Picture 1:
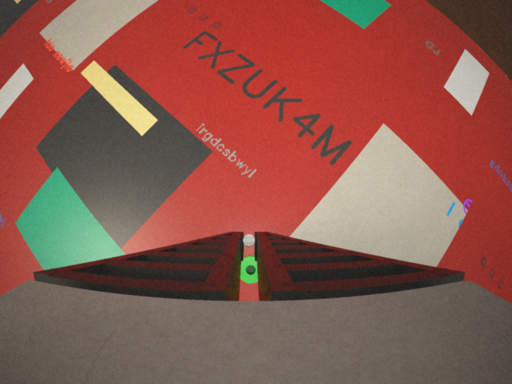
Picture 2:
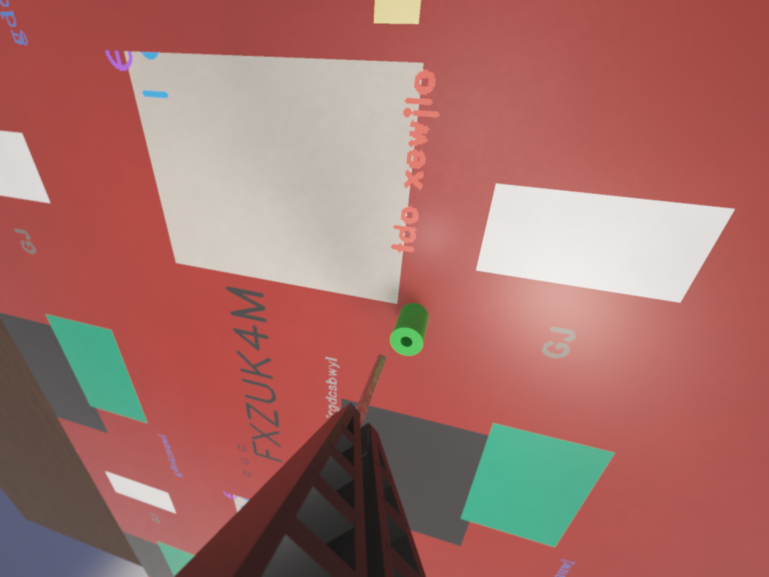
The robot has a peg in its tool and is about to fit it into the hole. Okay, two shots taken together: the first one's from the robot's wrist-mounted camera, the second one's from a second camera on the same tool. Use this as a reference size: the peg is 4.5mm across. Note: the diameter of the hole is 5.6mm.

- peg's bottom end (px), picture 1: (249,243)
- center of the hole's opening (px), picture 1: (250,270)
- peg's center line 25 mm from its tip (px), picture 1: (249,242)
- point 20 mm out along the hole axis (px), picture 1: (251,272)
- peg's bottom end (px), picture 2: (381,358)
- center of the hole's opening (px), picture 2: (406,341)
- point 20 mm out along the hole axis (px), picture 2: (397,370)
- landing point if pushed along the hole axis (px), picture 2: (382,356)
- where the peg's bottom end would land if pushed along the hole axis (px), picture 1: (249,243)
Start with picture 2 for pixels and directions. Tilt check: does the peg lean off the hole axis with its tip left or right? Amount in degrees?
0.0°
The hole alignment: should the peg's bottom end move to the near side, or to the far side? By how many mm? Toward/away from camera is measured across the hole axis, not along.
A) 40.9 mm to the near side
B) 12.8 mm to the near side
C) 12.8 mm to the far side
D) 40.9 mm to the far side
B
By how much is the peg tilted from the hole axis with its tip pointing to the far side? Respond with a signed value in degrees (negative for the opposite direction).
0.0
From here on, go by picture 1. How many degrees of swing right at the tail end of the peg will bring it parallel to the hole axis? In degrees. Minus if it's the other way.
0.0
